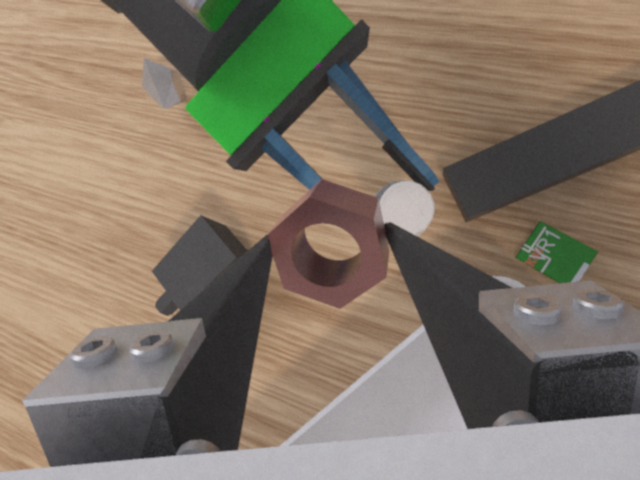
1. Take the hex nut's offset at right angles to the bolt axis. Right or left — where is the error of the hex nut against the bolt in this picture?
Left
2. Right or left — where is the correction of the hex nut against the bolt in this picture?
Right
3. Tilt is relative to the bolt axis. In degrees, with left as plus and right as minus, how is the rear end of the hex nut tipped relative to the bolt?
+5°
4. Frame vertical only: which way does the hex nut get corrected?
Toward the top
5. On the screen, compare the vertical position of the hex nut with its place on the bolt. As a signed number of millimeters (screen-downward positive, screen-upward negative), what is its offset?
+10 mm
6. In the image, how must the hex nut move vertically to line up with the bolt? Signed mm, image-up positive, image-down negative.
+10 mm
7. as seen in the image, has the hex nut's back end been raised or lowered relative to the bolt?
it's been lowered.
